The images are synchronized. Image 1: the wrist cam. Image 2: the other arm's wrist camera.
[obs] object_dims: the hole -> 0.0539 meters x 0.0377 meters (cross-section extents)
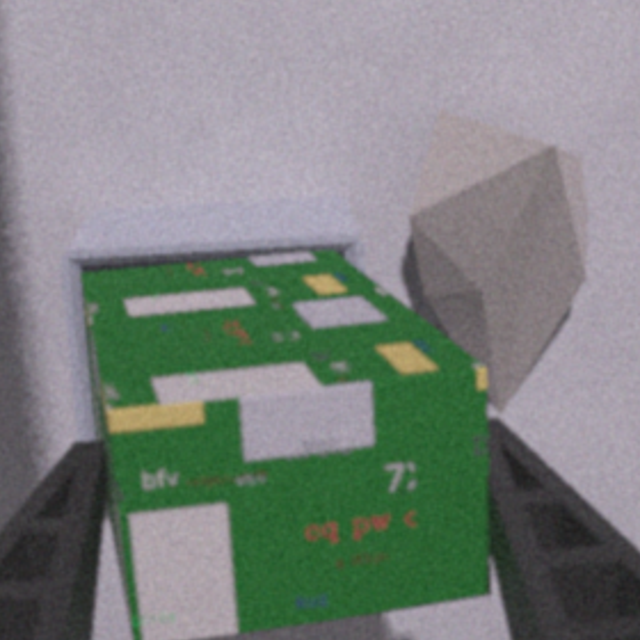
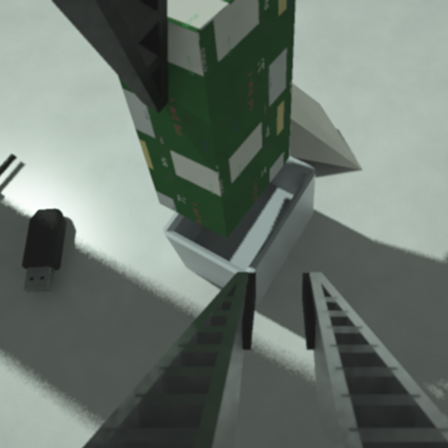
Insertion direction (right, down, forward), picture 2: [0.03, 0.40, 0.92]
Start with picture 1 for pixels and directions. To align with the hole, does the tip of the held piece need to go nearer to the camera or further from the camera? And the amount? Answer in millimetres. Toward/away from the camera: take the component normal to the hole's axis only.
5.3 mm further
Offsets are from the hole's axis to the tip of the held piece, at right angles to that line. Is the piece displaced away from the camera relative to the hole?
No
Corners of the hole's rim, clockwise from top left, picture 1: (78, 267), (345, 252), (353, 428), (96, 442)
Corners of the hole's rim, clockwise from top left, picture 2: (237, 139), (307, 172), (245, 269), (172, 229)
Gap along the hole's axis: 13.2 mm
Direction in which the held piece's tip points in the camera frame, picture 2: [-0.02, 0.55, 0.83]
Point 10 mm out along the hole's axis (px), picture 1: (216, 365)
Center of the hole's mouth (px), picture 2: (241, 200)
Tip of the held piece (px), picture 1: (213, 344)
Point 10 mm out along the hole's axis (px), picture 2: (238, 189)
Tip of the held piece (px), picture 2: (226, 180)
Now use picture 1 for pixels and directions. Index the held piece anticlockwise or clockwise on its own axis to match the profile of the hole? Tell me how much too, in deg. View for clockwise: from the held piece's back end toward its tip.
0 degrees
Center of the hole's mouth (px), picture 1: (218, 350)
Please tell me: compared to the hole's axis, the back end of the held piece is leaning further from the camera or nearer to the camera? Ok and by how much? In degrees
4 degrees nearer
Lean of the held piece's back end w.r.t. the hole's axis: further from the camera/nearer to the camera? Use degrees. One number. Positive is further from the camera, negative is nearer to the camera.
-4
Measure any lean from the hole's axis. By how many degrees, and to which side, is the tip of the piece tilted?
9° to the left
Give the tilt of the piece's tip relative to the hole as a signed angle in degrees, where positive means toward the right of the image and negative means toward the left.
-9°
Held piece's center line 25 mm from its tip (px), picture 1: (233, 378)
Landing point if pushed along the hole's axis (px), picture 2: (231, 195)
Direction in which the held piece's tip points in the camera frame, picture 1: [-0.21, -0.13, 0.97]
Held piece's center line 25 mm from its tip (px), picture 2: (221, 138)
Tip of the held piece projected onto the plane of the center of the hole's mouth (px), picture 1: (215, 325)
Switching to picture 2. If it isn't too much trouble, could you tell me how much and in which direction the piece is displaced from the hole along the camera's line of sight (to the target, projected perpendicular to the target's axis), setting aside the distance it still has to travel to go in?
3.7 mm away from the camera
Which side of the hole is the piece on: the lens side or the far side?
the far side
